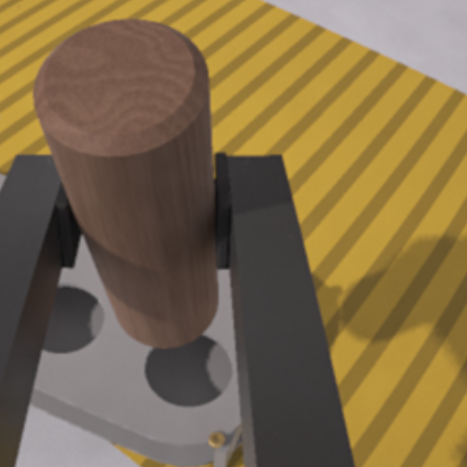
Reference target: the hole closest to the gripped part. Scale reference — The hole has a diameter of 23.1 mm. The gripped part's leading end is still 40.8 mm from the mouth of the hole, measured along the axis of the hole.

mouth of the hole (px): [188, 367]
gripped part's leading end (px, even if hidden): [166, 301]
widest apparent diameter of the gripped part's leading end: 88 px
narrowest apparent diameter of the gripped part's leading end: 80 px
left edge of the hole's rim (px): [144, 368]
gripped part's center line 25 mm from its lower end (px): [155, 249]
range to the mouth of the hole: 18.7 cm
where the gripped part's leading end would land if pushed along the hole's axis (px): [170, 382]
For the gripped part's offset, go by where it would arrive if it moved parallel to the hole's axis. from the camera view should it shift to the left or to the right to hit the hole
to the right
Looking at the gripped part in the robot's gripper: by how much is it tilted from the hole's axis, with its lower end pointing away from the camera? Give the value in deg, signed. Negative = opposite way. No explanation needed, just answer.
10
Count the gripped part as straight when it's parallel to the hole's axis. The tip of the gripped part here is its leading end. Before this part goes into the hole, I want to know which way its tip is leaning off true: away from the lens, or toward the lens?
Away from the lens
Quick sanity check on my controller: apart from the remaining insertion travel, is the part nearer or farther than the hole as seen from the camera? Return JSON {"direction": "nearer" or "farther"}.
{"direction": "nearer"}
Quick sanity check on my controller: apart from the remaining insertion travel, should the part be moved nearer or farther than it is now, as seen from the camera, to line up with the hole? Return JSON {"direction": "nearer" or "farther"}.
{"direction": "farther"}
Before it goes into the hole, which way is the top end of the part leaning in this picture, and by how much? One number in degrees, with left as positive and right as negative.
3°
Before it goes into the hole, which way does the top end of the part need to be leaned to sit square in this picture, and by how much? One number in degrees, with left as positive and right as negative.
-3°
